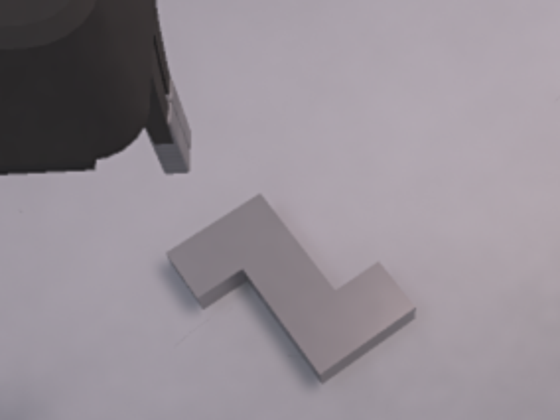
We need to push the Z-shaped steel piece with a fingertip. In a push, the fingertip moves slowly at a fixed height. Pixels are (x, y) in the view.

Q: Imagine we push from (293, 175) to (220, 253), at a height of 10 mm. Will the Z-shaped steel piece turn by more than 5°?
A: Yes.
